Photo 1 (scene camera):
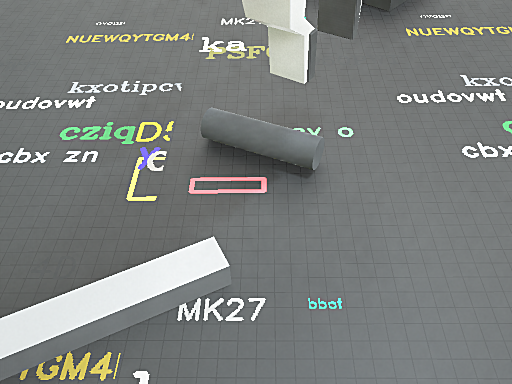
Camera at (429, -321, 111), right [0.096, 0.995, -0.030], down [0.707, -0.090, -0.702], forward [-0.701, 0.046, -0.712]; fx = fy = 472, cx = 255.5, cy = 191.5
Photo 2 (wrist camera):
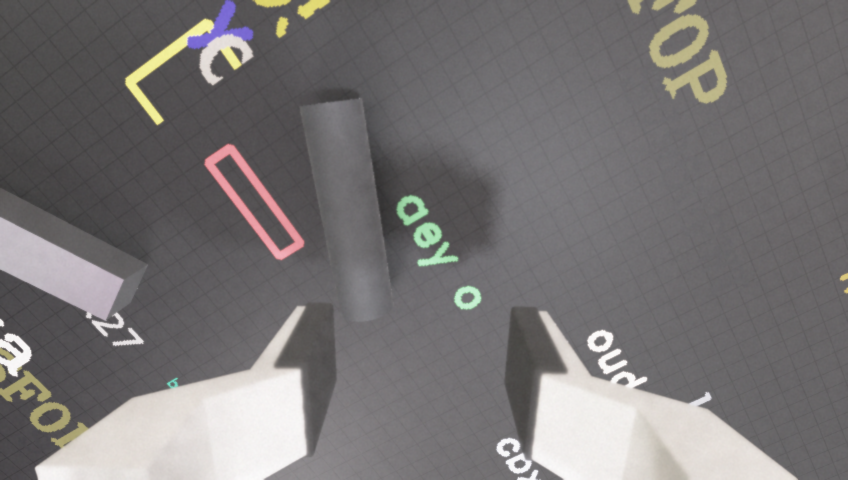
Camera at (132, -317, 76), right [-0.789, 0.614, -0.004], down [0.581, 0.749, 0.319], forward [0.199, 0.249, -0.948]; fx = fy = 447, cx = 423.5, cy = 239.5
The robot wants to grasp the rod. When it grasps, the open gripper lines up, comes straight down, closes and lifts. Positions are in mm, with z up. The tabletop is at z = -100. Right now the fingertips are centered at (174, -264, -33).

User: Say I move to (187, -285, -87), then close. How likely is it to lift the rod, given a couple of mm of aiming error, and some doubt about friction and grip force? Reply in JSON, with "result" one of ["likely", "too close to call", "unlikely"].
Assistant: {"result": "too close to call"}

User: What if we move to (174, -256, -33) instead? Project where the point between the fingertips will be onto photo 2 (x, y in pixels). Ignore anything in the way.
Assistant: (439, 364)

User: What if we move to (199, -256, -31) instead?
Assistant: (372, 414)

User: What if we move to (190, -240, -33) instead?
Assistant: (429, 430)

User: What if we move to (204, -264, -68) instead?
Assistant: (357, 336)

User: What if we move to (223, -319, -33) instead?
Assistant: (154, 302)

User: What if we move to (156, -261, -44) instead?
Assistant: (477, 299)

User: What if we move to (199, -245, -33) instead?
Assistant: (395, 432)
